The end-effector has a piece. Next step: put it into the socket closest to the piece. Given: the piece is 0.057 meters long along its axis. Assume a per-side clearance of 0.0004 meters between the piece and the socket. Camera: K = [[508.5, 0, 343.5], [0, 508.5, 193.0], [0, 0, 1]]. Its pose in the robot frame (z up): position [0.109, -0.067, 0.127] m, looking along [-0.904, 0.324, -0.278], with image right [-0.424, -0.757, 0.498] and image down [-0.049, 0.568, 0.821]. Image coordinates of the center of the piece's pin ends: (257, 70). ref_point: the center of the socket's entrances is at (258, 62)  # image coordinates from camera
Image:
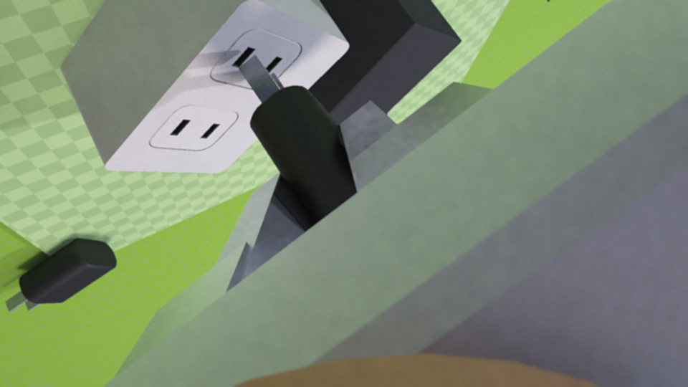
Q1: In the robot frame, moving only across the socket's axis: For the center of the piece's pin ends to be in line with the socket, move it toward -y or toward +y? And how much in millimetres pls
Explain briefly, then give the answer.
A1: Move to the right ≈ 1.5 mm, along [-0.35, -0.94, 0.00]
Move away from the viewer ≈ 0.0 mm, along [-0.94, 0.35, 0.00]
y: 1.5 × -0.94 + 0.0 × 0.35 = -1.4 mm
So: -y, 1.4 mm
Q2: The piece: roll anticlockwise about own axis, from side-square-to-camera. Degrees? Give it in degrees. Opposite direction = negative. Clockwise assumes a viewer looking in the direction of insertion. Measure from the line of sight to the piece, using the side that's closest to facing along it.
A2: 8
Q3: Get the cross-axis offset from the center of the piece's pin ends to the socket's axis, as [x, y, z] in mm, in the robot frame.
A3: [-0.6, -1.4, 0.0]
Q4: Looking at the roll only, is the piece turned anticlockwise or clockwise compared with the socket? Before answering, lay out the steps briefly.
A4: Across its tip, its midline runs from (249, 77) to (265, 64)
Matched to the socket, that would run from (251, 78) to (263, 63)
So it's rolled about 18° clockwise
So: Clockwise
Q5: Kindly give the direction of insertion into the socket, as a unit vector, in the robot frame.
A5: [0.00, 0.00, -1.00]
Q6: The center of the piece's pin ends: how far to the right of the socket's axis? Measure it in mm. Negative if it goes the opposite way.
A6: -1.5
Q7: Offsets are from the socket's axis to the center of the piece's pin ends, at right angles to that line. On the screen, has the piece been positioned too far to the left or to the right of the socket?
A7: It has been positioned too far to the left.
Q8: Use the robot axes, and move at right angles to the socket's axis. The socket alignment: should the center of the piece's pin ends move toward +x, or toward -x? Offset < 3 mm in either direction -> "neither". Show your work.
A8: Move to the right ≈ 1.5 mm, along [-0.35, -0.94, 0.00]
Move away from the viewer ≈ 0.0 mm, along [-0.94, 0.35, 0.00]
x: 1.5 × -0.35 + 0.0 × -0.94 = -0.5 mm
So: neither
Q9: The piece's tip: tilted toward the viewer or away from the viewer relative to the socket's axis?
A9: Away
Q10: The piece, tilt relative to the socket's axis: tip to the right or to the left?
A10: Left
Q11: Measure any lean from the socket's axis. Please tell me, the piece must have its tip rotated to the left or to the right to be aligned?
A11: To the right.
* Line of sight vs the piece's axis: 56°
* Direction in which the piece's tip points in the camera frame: [-0.54, -0.78, 0.31]
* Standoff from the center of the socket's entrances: 2.5 mm
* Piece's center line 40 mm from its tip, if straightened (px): (323, 181)
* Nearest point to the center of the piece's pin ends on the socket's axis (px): (261, 68)
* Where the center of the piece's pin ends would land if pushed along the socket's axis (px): (253, 64)
